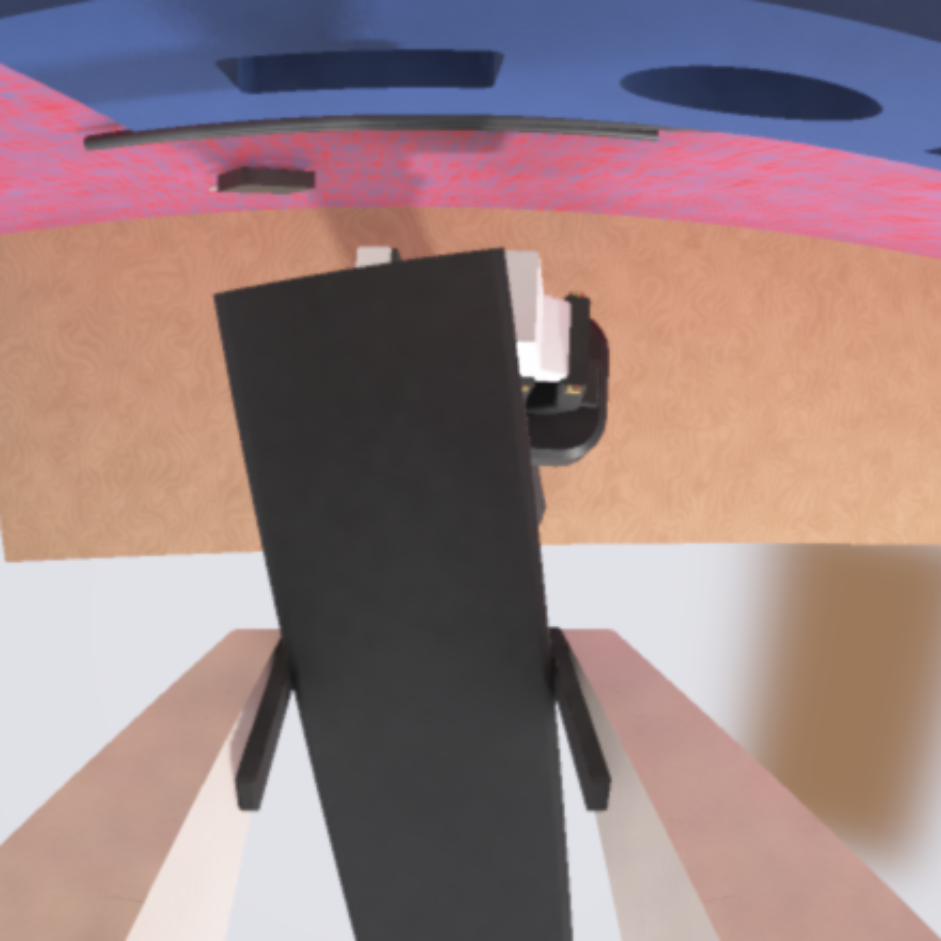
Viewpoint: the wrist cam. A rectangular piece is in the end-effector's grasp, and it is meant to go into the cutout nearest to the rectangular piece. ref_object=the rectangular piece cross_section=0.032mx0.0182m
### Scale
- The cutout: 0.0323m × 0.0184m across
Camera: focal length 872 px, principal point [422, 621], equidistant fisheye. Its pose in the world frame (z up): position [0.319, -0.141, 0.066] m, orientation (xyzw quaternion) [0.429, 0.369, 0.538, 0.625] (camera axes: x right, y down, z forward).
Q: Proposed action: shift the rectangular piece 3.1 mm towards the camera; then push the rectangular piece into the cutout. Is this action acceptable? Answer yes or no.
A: No. That move goes the wrong way. Swing the rectangular piece's tail end 8° left, pivoting on its tip. Shift the rectangular piece 3.1 mm away from the camera. Then push it straight in.
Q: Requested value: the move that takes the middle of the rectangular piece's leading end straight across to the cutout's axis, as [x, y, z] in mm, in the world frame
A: [3.0, -0.5, 0.0]
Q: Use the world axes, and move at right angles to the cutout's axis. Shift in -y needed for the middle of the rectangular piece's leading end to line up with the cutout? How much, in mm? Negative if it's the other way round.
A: 0.5
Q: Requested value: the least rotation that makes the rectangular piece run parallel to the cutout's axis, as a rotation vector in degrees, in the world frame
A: [8, -2, 0]
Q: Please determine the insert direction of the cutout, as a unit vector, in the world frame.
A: [0.00, 0.00, -1.00]
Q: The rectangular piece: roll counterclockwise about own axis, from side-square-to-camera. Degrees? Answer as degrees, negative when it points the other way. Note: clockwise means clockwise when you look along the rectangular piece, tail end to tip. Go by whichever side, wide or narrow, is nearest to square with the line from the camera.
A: 4
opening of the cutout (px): [362, 71]
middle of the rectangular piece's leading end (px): [361, 268]
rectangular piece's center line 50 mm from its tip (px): [423, 661]
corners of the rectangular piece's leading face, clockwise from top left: [208, 294], [506, 246], [492, 252], [242, 292]
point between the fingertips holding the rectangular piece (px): [422, 639]
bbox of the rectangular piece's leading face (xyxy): [208, 246, 506, 294]
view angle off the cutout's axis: 75°
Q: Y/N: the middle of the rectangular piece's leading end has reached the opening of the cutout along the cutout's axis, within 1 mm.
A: no
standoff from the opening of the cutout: 24.9 mm
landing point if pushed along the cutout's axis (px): [360, 64]
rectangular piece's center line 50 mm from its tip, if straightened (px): [368, 668]
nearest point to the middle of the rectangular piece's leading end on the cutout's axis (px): [362, 269]
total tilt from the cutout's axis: 8°
